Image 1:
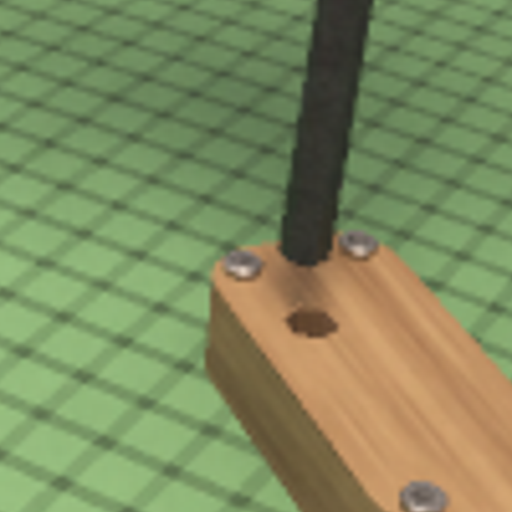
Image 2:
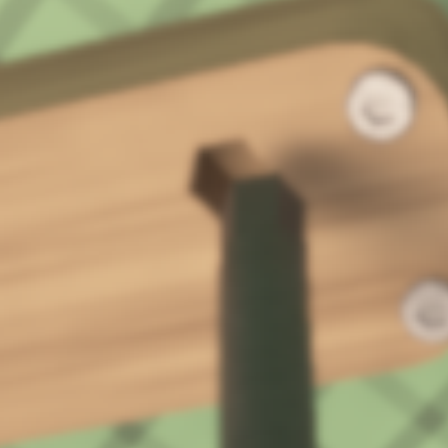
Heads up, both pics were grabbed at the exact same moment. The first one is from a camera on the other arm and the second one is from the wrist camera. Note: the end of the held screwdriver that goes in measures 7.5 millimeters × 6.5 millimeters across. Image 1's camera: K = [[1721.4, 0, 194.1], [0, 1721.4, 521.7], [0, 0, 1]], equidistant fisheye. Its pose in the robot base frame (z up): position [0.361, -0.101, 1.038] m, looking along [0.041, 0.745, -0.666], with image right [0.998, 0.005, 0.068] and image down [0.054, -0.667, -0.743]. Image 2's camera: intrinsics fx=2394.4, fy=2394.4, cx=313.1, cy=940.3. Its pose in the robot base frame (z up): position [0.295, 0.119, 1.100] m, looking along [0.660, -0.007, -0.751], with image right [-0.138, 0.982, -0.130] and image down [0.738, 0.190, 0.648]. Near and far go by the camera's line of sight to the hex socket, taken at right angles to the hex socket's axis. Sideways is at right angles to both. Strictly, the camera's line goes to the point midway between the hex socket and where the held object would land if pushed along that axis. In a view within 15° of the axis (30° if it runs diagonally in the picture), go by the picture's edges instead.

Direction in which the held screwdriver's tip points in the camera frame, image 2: [-0.03, -0.71, 0.70]
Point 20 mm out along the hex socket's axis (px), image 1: [327, 200]
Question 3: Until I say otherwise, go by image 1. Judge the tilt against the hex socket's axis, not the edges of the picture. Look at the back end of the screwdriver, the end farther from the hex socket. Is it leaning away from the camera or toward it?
Away
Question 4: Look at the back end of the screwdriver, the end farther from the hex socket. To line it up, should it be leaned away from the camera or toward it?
Toward it
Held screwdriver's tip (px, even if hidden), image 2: [262, 207]
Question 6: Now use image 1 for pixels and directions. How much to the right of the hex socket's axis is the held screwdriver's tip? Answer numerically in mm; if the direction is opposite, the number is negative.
-2.3
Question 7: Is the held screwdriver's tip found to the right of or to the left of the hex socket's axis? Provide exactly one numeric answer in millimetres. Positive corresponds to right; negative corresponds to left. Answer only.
-2.3
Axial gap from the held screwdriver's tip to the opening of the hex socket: 8.1 mm
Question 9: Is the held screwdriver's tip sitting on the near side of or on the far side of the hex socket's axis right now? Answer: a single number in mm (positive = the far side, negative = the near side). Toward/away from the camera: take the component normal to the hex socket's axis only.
+3.6
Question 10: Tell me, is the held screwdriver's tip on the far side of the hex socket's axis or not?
Yes
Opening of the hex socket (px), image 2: [229, 181]
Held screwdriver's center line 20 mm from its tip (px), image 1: [324, 124]
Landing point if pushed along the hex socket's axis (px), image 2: [275, 168]
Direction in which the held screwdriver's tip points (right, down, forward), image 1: [-0.12, 0.84, 0.53]
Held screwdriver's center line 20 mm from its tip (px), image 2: [265, 332]
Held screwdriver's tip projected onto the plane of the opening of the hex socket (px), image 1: [297, 305]
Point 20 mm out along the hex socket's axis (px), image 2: [191, 281]
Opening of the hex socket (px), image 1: [311, 321]
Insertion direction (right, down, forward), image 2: [0.13, -0.65, 0.75]
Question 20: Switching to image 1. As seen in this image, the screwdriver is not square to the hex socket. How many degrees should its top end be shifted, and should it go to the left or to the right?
2 degrees, to the left
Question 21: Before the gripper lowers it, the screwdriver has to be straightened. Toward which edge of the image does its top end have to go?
Left
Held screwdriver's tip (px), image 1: [303, 258]
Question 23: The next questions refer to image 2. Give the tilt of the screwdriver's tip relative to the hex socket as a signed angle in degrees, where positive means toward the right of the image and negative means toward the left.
-10°
